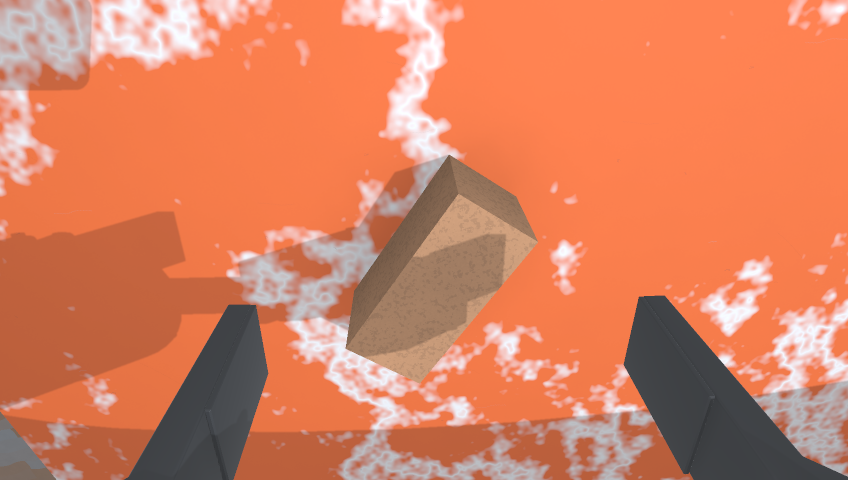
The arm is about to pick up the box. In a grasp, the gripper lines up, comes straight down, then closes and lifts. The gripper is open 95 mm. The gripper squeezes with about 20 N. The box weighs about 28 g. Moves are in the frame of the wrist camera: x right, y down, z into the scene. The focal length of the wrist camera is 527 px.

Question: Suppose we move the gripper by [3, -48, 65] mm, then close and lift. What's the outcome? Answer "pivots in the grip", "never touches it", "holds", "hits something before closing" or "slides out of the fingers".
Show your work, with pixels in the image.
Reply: Open fingertips: [324, 181] and [573, 177]
Their height above the table: 19 mm
Way in: clear.
The fingers overlap it by 23 mm from their tips.
They meet a corner or a slope.
That's too steep for friction to hold.
Answer: slides out of the fingers
